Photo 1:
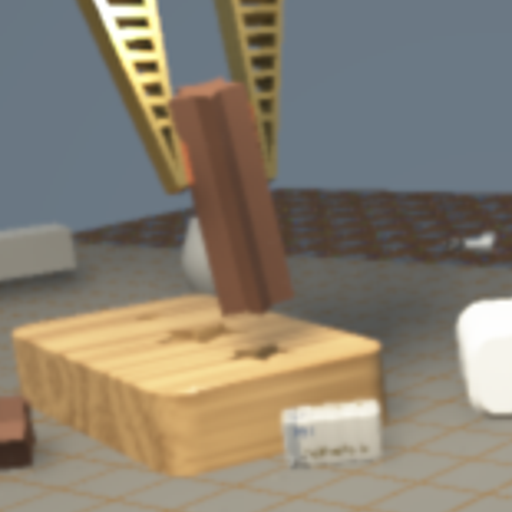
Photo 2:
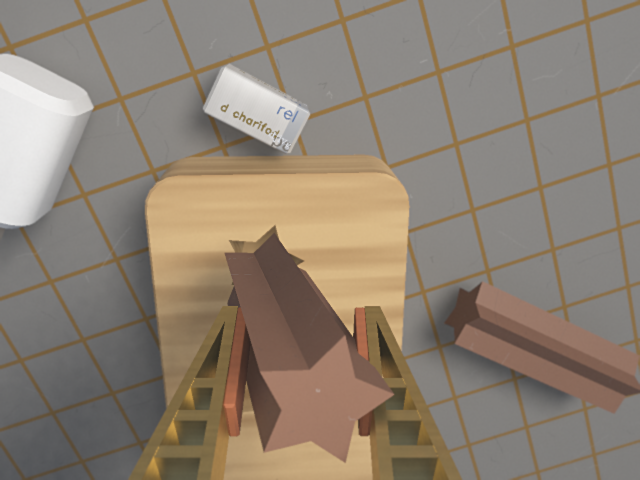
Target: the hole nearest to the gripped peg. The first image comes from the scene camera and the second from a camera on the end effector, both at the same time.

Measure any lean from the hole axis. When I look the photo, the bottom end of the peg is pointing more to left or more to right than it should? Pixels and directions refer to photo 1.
right

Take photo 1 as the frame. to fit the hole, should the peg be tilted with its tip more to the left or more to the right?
left

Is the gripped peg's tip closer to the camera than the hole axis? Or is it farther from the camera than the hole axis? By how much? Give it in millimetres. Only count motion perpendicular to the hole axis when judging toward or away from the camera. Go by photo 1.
closer, 2.7 mm

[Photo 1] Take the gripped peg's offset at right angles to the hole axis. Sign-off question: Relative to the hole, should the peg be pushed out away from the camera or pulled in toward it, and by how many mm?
Out away from the camera, 2.7 mm

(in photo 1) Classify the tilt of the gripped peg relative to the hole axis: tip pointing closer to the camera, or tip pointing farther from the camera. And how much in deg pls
farther, 9°

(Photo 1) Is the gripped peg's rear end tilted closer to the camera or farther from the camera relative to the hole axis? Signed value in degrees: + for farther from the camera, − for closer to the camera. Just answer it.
-9

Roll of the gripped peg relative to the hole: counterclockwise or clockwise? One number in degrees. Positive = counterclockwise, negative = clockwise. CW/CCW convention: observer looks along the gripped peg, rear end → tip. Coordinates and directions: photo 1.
0
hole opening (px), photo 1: (258, 353)
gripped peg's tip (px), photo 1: (256, 303)
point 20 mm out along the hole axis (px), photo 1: (251, 290)
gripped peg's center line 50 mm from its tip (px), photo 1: (218, 148)
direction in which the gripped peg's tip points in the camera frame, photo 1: [0.16, 0.90, 0.40]
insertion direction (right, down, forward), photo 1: [0.08, 0.97, 0.24]
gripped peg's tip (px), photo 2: (262, 274)
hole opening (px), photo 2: (263, 262)
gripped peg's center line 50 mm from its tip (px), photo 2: (299, 354)
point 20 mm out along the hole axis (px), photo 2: (261, 290)
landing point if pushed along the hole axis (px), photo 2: (263, 252)
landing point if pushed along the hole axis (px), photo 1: (262, 354)
